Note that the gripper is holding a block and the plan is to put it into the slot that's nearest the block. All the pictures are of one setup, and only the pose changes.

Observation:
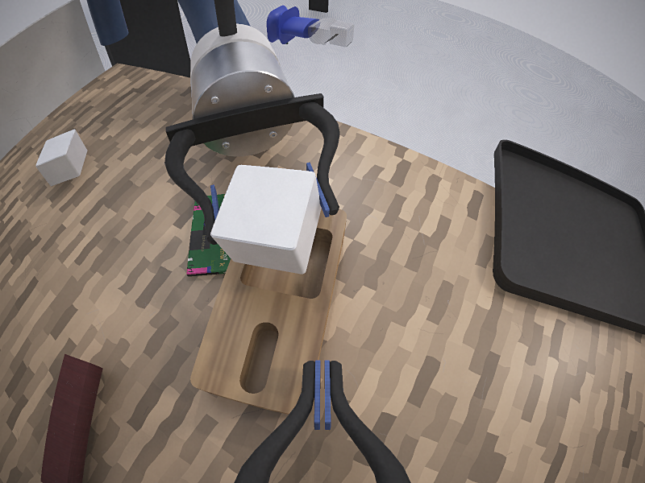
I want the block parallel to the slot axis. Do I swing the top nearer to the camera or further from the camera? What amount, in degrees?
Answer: further, 6°
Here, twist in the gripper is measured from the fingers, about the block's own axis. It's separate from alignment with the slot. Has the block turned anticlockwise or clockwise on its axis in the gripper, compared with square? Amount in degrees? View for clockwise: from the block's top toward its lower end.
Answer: clockwise, 29°
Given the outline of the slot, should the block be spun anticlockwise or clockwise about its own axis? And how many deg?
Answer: anticlockwise, 1°
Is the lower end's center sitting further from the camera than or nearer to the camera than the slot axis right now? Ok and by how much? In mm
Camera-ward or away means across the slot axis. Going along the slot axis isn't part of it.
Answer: further, 2 mm
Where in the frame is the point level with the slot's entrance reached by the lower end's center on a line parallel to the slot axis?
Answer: (280,254)
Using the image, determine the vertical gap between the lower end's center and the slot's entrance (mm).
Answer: 22 mm

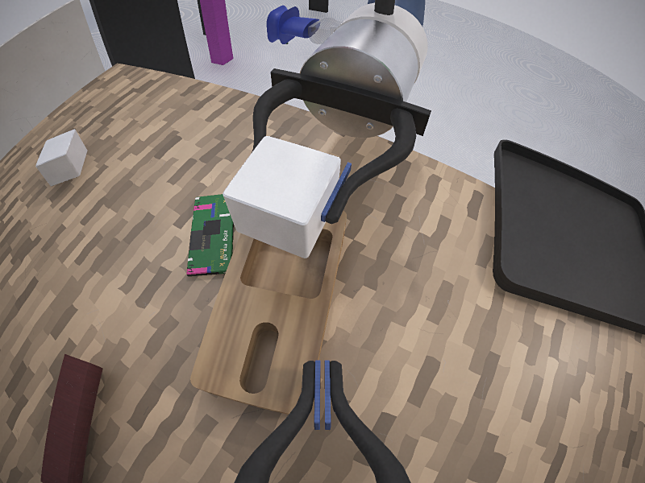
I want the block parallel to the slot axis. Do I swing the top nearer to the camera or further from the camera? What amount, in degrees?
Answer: further, 3°
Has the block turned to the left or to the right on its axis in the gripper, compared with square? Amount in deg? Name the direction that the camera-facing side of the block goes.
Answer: 0°
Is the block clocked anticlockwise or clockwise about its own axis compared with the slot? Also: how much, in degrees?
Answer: clockwise, 11°
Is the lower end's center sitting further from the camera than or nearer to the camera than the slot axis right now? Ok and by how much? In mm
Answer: further, 7 mm
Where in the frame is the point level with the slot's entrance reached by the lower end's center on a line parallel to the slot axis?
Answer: (291,245)
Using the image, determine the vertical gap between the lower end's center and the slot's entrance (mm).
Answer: 31 mm

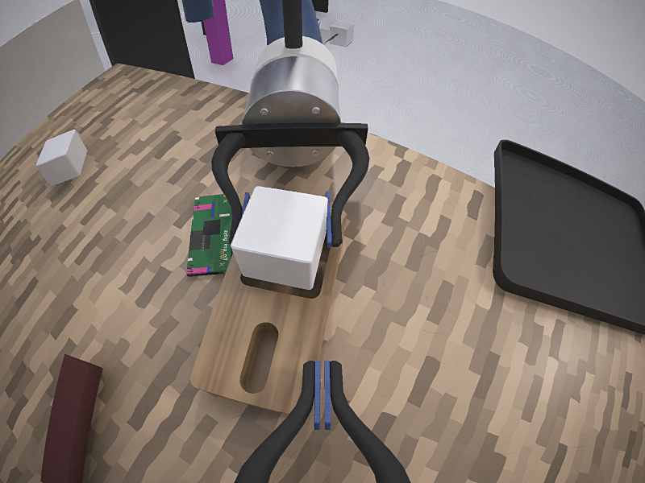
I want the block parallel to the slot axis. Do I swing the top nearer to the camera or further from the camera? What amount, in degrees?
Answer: 0°
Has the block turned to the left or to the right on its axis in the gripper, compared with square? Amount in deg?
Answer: left, 13°
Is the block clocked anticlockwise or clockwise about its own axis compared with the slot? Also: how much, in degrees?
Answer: 0°
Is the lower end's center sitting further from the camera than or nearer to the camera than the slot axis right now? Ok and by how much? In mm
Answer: 0 mm
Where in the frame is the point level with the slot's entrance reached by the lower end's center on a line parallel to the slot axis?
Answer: (285,256)
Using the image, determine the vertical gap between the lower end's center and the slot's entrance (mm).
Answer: 4 mm

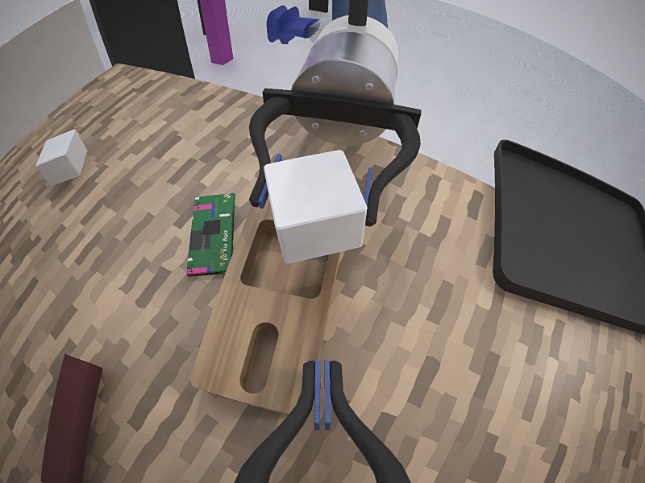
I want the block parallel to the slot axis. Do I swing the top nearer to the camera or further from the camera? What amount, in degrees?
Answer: 0°
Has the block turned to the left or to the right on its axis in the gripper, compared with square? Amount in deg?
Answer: right, 25°
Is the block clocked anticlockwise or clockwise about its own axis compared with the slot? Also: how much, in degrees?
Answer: anticlockwise, 25°
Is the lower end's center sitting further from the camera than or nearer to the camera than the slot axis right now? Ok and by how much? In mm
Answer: further, 4 mm
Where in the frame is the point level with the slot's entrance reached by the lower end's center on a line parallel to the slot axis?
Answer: (315,247)
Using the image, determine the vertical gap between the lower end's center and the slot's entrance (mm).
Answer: 24 mm

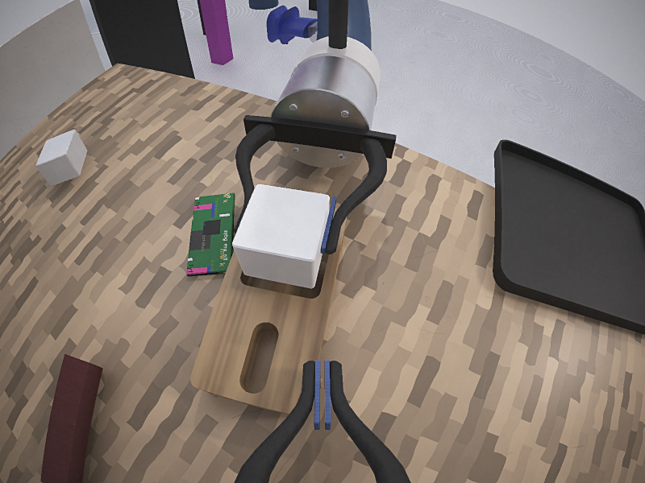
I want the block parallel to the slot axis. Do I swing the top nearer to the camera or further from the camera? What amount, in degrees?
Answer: 0°
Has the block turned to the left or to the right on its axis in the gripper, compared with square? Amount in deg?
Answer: 0°
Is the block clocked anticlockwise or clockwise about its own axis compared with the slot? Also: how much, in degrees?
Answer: 0°
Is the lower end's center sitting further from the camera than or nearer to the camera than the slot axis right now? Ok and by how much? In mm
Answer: 0 mm
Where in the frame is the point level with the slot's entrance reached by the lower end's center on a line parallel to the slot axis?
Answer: (287,256)
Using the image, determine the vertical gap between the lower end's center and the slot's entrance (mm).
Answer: 6 mm

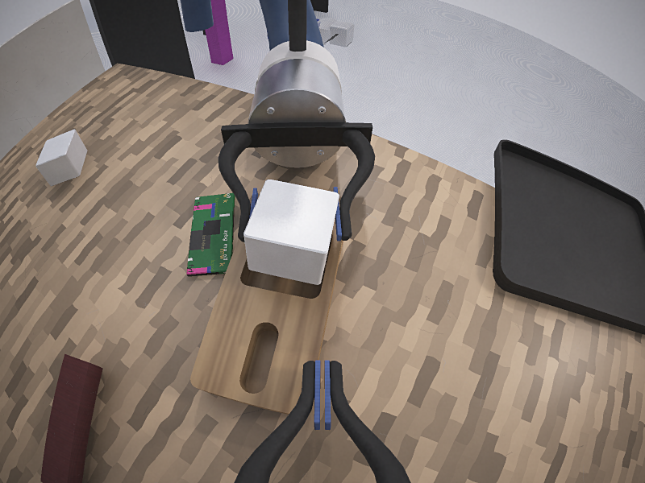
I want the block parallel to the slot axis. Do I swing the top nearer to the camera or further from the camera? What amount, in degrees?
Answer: nearer, 3°
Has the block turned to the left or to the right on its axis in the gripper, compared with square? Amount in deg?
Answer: left, 12°
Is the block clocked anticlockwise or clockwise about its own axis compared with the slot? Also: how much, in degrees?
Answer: anticlockwise, 1°
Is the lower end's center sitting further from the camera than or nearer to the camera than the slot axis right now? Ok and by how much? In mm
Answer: further, 1 mm
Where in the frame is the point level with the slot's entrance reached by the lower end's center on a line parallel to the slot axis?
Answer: (292,254)
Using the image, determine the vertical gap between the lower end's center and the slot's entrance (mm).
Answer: 7 mm

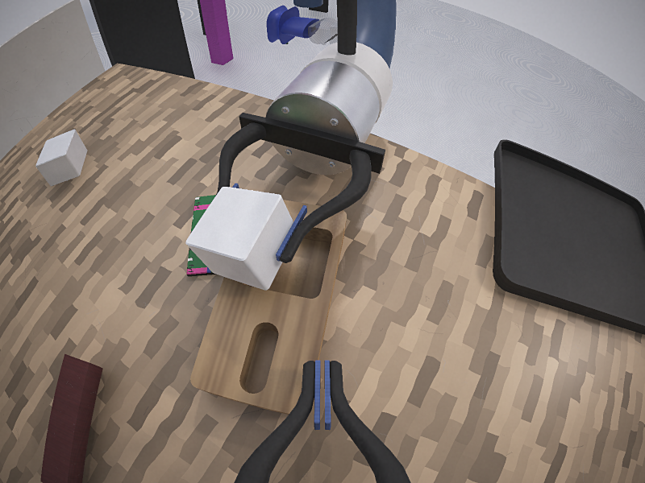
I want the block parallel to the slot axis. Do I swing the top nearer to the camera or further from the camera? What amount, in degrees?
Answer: nearer, 6°
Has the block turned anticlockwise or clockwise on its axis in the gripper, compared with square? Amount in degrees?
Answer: 0°
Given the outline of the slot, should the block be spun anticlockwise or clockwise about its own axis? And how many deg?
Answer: anticlockwise, 11°
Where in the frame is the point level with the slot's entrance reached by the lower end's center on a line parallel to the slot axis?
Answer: (255,256)
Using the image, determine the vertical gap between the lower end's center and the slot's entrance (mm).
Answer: 6 mm

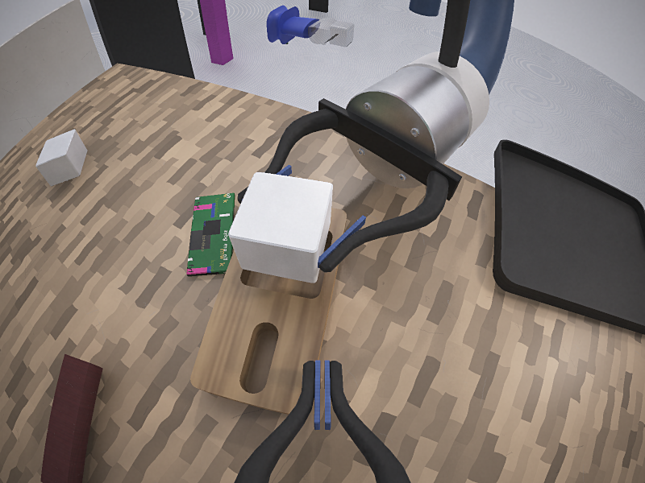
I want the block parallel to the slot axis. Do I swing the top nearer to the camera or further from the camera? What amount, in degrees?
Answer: 0°
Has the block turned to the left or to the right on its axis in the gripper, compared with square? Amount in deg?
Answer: right, 31°
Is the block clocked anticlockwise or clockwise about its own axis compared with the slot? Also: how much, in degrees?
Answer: 0°
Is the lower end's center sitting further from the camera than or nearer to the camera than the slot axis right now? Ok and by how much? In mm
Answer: nearer, 2 mm
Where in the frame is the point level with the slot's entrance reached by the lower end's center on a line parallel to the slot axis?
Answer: (289,259)
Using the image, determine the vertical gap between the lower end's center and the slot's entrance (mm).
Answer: 18 mm
